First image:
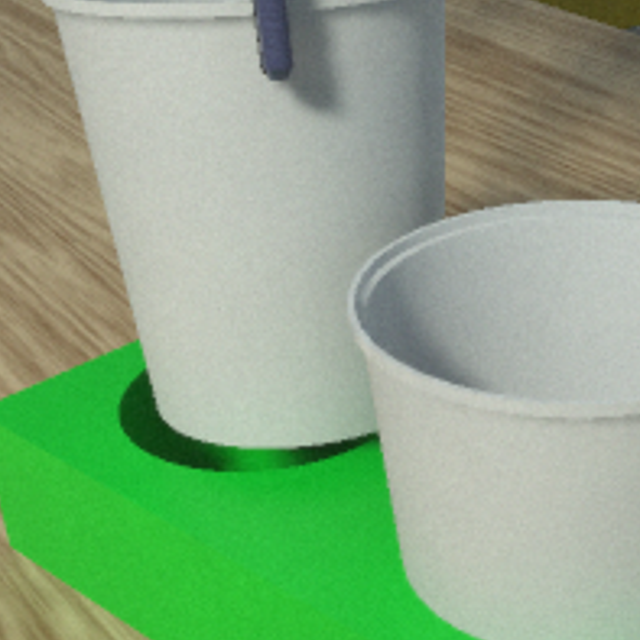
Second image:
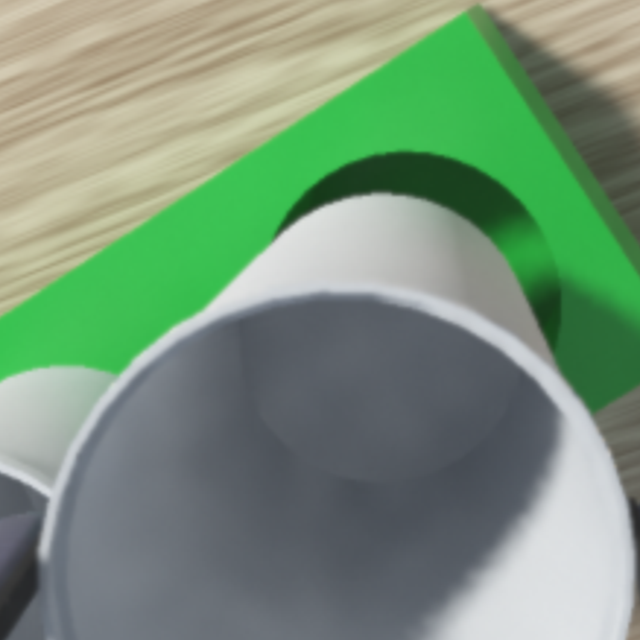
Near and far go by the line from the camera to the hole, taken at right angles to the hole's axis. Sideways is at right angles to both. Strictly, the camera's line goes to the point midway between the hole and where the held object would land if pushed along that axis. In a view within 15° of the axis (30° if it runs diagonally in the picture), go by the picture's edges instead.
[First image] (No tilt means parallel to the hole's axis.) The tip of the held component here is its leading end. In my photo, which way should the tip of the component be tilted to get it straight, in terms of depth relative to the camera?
Away from the camera

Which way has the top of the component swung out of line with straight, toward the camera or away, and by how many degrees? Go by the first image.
Away from the camera, 6°

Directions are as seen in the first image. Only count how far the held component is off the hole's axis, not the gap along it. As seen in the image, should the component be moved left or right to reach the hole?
Left

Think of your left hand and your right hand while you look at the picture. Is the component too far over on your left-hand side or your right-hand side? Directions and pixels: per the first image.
It's too far over on the right-hand side.

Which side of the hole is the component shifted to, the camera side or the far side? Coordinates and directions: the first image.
The camera side, 4.0 mm.

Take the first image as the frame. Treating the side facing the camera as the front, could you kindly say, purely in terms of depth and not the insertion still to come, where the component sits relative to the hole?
In front of it
